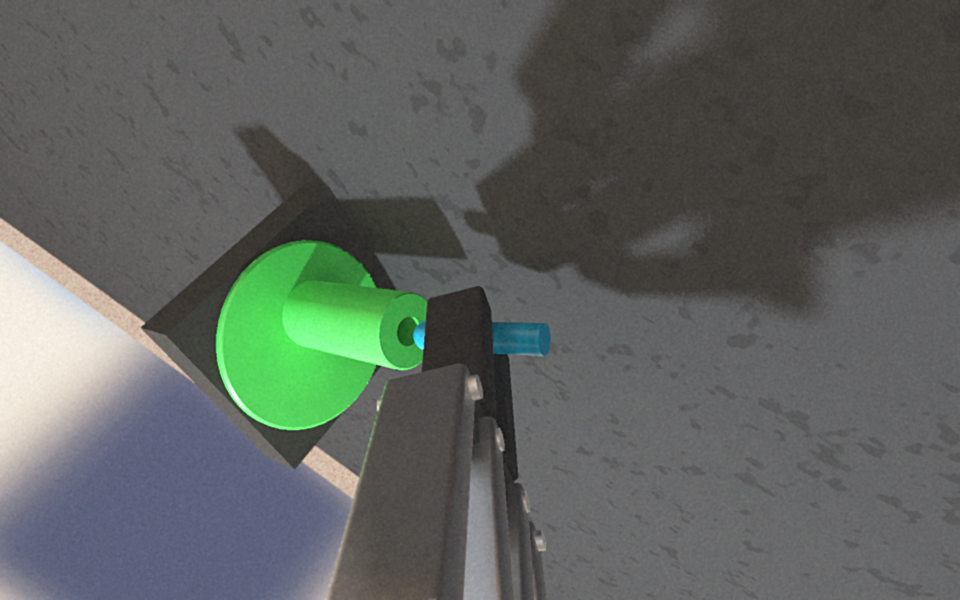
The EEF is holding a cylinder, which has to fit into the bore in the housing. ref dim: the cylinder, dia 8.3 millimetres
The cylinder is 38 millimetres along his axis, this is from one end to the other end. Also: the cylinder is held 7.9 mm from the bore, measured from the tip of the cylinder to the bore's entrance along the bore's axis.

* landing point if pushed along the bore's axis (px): [397, 331]
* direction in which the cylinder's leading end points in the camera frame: [-0.89, -0.01, 0.45]
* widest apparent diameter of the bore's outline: 30 px
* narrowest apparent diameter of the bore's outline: 22 px

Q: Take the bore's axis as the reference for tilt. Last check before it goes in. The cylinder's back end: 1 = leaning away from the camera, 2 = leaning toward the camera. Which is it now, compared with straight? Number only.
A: 1
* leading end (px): [416, 334]

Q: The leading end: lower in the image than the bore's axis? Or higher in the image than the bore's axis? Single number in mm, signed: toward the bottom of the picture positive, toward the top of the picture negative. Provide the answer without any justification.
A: 0.6

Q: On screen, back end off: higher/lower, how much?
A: Higher, 7°
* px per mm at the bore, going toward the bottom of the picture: 3.5

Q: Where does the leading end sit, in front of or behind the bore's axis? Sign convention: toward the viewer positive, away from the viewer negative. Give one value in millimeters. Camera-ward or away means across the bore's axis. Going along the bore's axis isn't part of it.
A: 4.3

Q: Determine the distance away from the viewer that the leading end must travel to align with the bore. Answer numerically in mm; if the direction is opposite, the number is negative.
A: 4.3
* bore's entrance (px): [408, 331]
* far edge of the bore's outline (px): [419, 333]
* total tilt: 16 degrees
